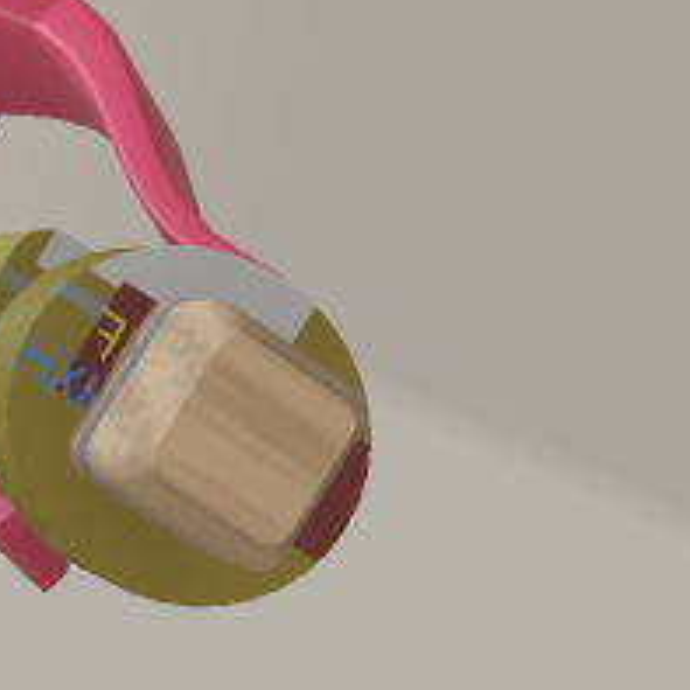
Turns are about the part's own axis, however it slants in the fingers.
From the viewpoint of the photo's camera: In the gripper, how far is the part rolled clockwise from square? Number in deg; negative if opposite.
-15.8

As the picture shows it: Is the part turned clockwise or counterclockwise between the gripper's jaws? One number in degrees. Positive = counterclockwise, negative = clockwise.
15.8
